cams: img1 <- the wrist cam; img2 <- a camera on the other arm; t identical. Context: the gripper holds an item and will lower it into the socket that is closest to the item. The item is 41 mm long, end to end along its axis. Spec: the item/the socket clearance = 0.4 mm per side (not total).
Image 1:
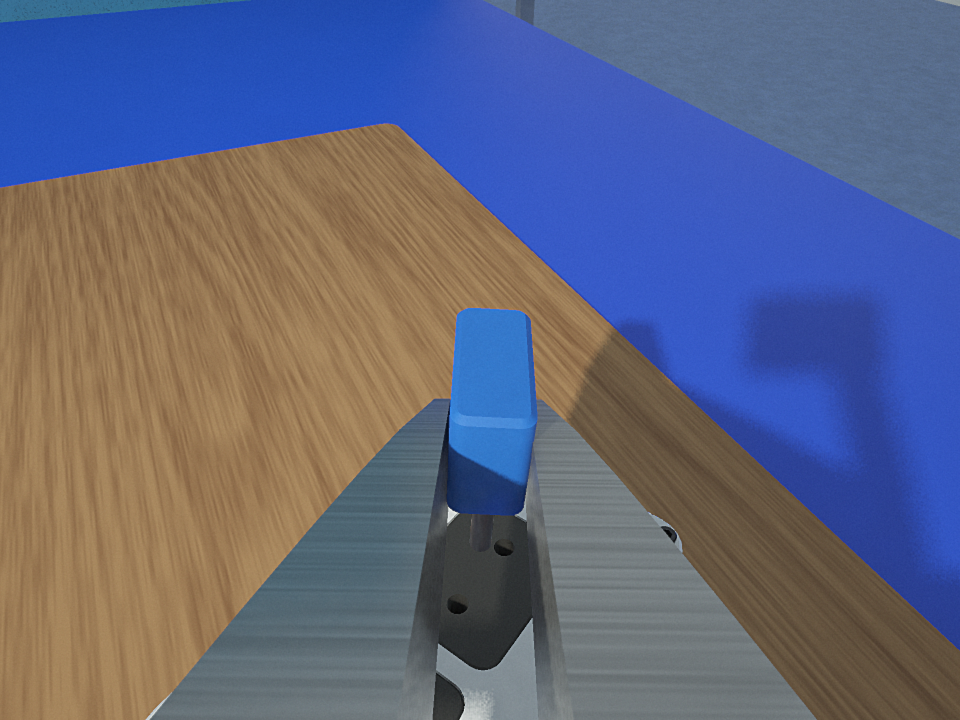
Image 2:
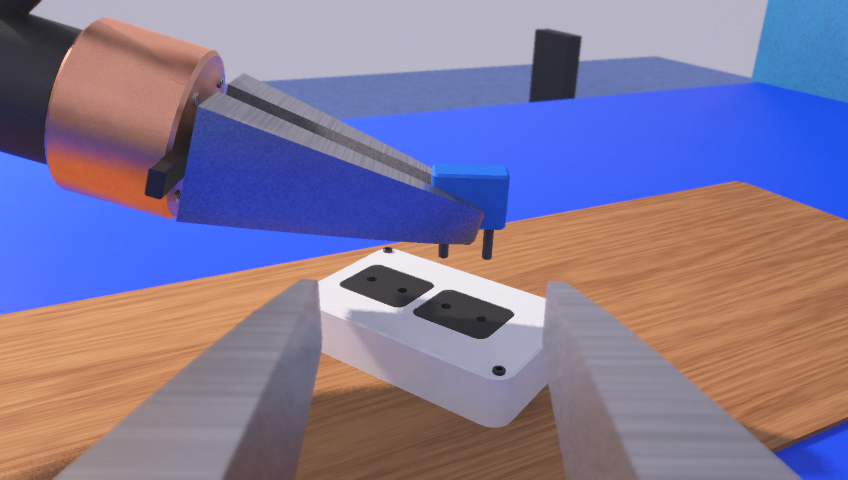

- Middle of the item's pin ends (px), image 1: [480, 506]
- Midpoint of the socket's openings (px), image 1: [481, 574]
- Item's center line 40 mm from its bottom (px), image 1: [493, 362]
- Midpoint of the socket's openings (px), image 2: [463, 312]
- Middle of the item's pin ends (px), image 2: [464, 257]
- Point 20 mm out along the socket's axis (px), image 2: [466, 273]
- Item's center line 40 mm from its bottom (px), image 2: [470, 171]
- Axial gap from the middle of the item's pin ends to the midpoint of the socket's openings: 27.2 mm
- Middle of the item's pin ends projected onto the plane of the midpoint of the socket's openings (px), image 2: [461, 311]
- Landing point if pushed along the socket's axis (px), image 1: [479, 577]

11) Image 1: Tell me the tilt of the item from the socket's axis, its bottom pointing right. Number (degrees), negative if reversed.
-2.5

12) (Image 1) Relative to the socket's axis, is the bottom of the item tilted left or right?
Left

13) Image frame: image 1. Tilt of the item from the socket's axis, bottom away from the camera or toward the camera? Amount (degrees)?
Toward, 0.2°

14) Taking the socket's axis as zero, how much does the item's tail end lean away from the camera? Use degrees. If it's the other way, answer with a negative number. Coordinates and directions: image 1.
0.2

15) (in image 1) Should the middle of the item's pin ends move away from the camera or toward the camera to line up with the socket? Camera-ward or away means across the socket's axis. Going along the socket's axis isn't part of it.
Away

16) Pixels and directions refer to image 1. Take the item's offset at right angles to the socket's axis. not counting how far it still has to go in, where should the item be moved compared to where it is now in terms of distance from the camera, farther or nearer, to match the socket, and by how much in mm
farther, 0.9 mm

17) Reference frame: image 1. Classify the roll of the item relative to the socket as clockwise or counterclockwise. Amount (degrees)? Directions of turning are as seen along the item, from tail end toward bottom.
Counterclockwise, 35.0°

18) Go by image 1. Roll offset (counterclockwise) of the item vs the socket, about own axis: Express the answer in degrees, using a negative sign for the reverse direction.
35.0
